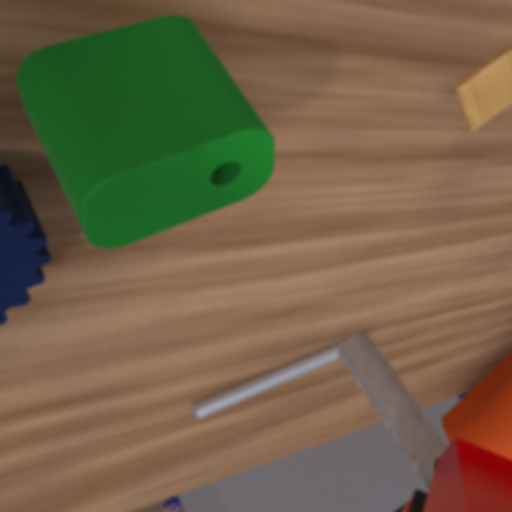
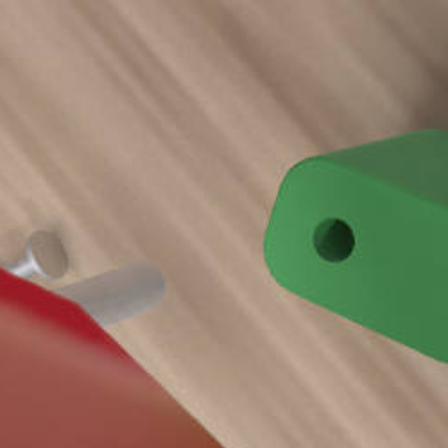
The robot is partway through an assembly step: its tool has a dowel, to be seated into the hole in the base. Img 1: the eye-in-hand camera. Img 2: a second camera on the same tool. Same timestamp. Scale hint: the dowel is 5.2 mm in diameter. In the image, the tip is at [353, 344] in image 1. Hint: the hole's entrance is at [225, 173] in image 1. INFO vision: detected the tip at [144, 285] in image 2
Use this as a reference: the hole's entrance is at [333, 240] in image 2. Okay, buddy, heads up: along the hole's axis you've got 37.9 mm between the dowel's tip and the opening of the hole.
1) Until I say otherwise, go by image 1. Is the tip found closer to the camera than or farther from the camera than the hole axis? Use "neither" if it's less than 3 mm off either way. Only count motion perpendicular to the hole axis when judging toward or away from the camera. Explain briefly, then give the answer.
Image 1: tip at [353, 344], hole at [225, 173]
Image 2: tip at [144, 285], hole at [333, 240]
Let g be the gap along the axis, d the offset away from image 1's camera, and s the offset to the right in image 1
s ≈ 2.3 mm
In image 1 it looks 30.9 mm out along the axis: 0.8 g + 0.6 d - 0.01 s = 30.9
In image 2 it looks -1.8 mm across the axis (down is positive): -0.93 d - 0.35 s = -1.8
Solving: g = 37.9 mm, d = 1.1 mm
Answer: neither

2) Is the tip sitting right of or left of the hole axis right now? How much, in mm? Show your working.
Tip at [353, 344], hole at [225, 173]
Gap along the axis ≈ 37.9 mm
Pushed straight in, it lands at [240, 169]
Its miss has a component of 14.6 px right
Scale that way ≈ 6.21 px/mm
Offset = 14.6 / 6.21 = 2.4 mm
Answer: Right, 2.4 mm

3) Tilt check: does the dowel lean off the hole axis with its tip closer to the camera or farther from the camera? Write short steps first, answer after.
Tip at [353, 344]
20 mm back along its center line: [431, 456]
If it were straight, that would be at [428, 460]
The difference has a component of 1.2 px closer to the camera
At about 2.01 px/mm, that's 1.2 / 2.01 = 0.6 mm
Its back end leans asin(0.6 / 20) = 2° that way, so its tip points farther from the camera
Answer: Farther
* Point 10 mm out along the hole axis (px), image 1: [252, 215]
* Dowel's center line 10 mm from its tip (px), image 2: [87, 305]
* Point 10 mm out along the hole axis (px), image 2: [293, 253]
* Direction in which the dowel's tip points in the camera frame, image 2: [0.66, -0.25, 0.71]
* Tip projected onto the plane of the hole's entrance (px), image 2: [315, 230]
